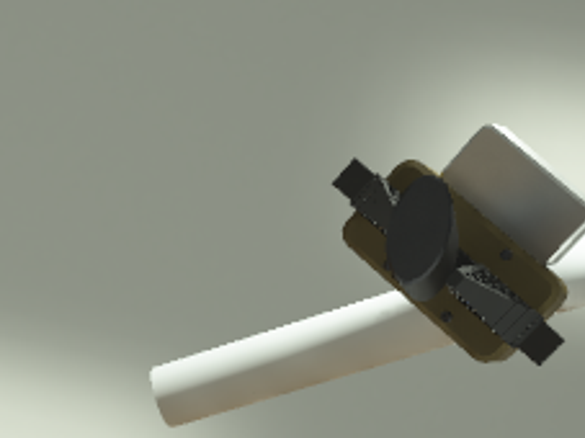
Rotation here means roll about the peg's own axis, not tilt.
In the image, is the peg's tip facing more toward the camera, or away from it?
Toward

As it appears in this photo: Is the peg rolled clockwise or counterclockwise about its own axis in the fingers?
Counterclockwise
